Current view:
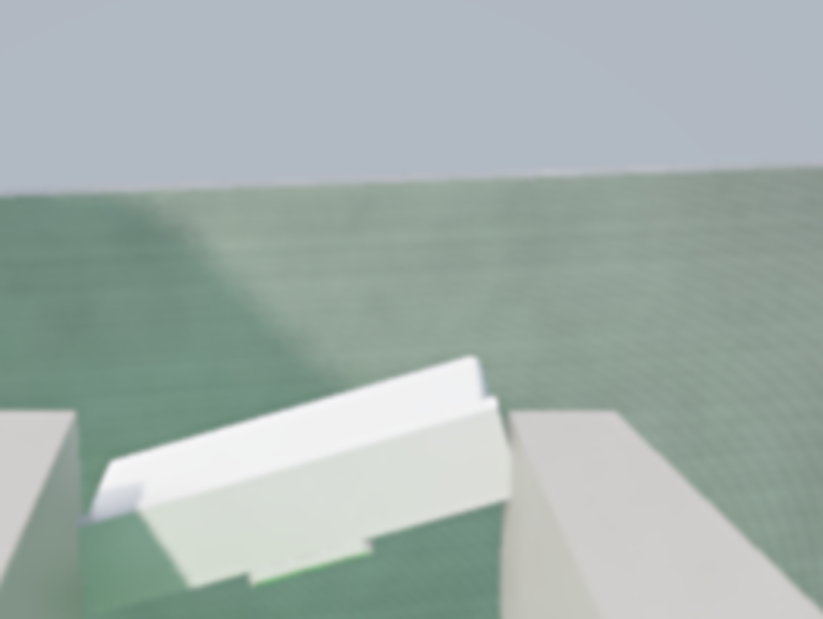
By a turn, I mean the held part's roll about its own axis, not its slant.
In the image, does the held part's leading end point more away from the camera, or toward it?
Away
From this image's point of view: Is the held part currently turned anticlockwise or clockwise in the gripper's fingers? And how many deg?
Anticlockwise, 17.6°
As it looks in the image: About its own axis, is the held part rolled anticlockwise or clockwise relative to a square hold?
Anticlockwise
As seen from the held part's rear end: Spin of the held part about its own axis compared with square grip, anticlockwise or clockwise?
Anticlockwise
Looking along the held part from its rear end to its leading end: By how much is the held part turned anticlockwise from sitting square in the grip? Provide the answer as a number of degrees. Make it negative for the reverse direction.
17.6
